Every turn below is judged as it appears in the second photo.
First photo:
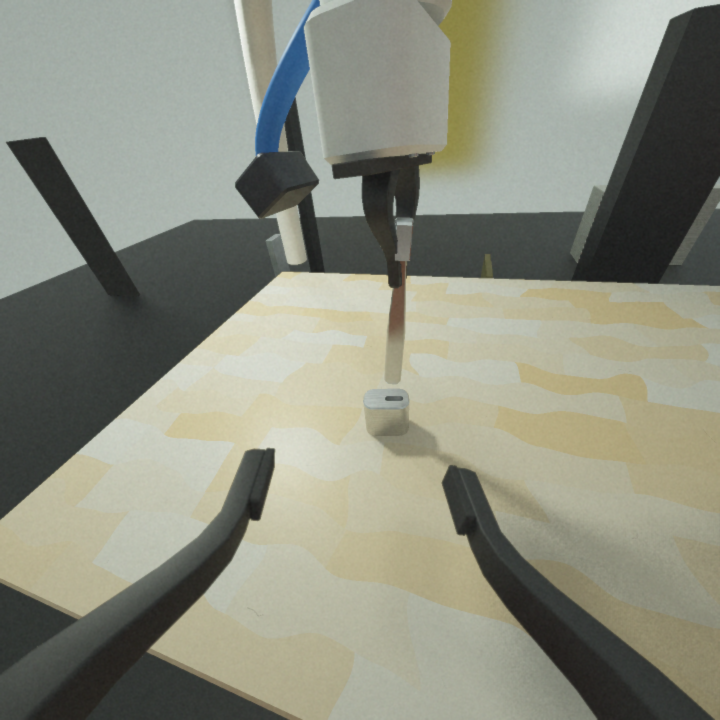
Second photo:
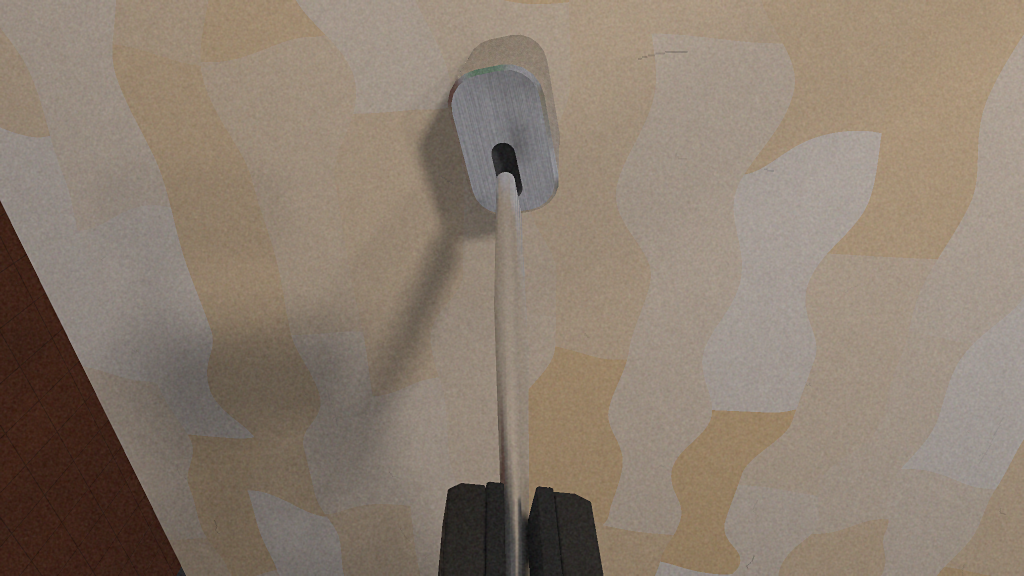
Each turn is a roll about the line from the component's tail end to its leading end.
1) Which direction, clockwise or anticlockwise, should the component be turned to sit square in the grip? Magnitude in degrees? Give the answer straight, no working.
clockwise, 19 deg

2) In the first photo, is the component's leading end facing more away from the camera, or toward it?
away

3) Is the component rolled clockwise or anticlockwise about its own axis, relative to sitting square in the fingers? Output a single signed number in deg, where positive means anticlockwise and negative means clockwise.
19
